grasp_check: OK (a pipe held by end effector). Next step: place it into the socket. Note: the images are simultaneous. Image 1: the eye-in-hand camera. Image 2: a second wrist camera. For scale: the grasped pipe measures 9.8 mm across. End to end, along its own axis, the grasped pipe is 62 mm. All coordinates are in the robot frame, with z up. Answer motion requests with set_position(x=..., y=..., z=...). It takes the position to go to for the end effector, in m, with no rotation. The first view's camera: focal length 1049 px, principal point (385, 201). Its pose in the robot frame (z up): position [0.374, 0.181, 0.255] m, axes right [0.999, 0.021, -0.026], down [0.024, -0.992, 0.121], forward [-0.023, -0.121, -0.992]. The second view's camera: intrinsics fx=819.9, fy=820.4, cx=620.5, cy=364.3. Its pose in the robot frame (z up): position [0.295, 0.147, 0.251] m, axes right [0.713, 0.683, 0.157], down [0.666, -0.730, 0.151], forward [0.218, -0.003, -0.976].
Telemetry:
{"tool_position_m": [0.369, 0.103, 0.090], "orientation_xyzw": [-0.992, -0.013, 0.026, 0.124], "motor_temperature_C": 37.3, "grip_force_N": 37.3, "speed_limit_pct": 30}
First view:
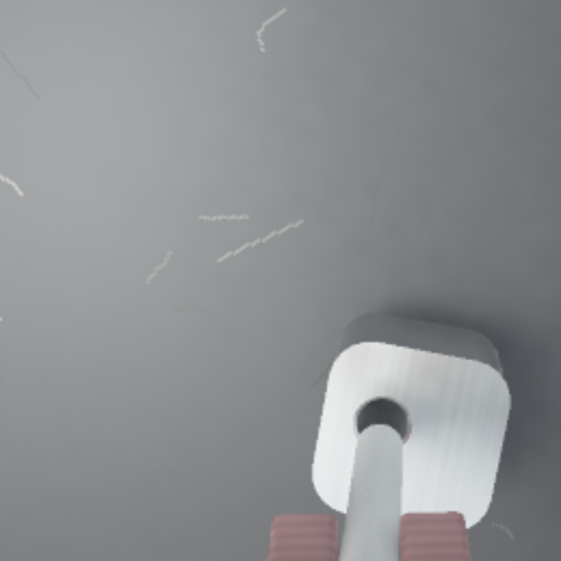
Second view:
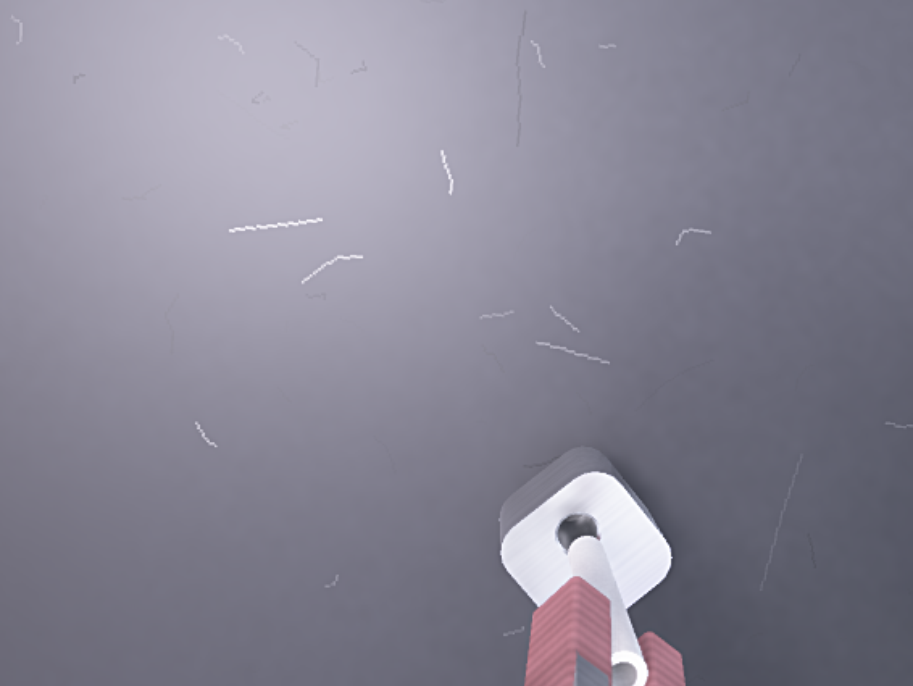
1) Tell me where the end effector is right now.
[0.369, 0.103, 0.090]
